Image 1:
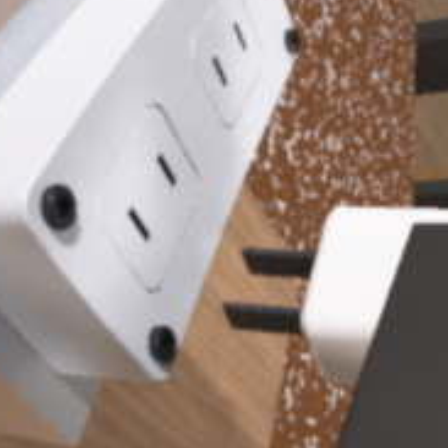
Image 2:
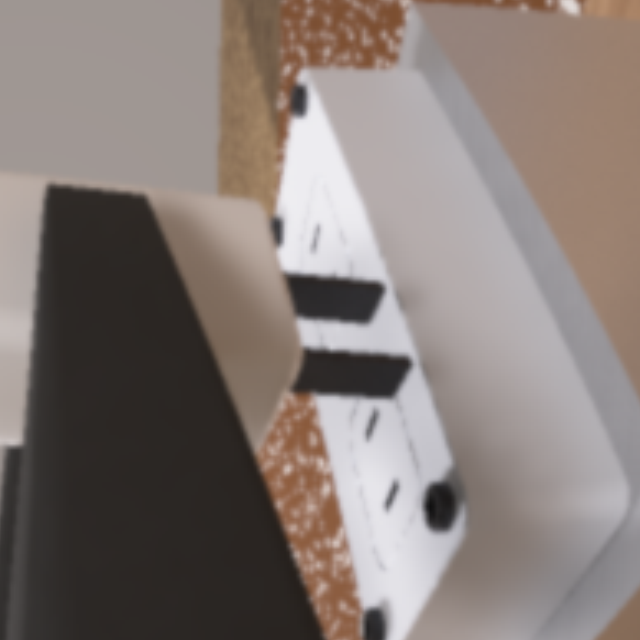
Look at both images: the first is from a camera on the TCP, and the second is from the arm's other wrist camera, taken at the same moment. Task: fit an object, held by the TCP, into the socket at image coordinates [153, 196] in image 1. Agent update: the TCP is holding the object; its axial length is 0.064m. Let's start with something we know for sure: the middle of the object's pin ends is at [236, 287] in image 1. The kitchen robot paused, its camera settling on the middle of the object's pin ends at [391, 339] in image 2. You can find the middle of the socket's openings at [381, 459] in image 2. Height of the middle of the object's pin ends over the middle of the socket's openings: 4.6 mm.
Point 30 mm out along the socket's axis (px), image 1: [317, 184]
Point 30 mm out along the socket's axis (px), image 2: [172, 468]
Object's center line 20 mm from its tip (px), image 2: [239, 326]
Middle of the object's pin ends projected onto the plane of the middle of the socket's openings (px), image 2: [425, 338]
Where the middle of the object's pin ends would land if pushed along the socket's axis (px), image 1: [214, 287]
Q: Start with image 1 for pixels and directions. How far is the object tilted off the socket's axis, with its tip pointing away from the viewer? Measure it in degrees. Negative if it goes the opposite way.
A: -6.2
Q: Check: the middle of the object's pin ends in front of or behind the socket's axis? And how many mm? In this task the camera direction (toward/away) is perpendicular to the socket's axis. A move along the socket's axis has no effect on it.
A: 17.9 mm behind
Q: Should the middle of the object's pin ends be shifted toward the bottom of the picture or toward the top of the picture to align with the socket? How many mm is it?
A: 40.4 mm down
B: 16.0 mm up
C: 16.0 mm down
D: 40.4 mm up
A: B
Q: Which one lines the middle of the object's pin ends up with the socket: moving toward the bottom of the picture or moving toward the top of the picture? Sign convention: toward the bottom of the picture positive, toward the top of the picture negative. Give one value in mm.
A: -16.0
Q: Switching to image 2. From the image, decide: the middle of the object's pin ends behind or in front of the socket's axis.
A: In front
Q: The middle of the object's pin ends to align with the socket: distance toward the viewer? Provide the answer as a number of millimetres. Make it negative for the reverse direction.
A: -18.2
